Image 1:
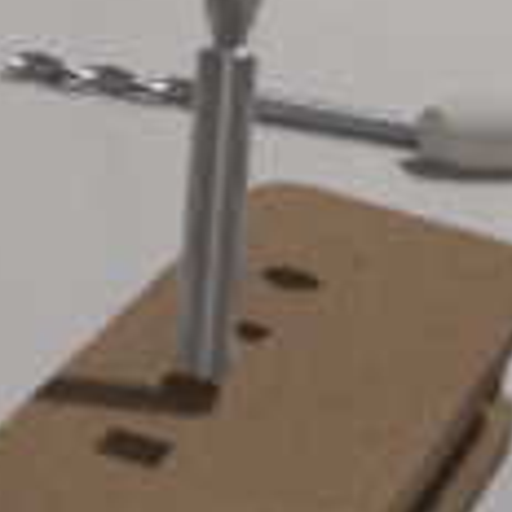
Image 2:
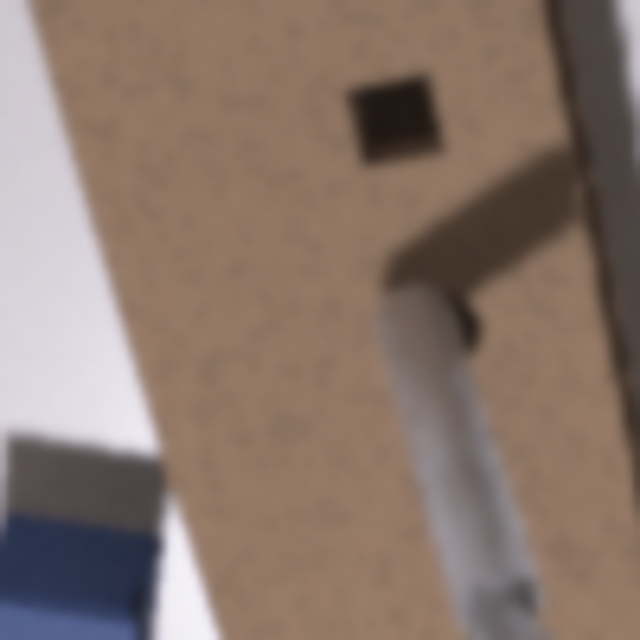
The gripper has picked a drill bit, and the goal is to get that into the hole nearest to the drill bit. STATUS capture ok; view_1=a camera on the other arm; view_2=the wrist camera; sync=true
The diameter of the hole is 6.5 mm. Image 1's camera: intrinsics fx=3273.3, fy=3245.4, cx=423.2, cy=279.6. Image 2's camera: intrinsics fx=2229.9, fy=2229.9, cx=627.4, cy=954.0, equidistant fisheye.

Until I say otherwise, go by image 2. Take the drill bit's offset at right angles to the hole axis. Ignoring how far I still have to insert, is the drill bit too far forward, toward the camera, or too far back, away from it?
It's too far forward.

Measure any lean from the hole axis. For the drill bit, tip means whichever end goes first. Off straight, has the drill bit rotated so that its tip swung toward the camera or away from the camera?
Toward the camera

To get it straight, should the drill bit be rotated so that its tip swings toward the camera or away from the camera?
Away from the camera

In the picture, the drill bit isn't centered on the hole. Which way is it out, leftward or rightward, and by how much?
Leftward, 3 mm

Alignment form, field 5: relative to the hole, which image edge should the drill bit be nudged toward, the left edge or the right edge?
Right edge

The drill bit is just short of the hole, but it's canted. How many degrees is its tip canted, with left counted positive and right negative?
+17.4°
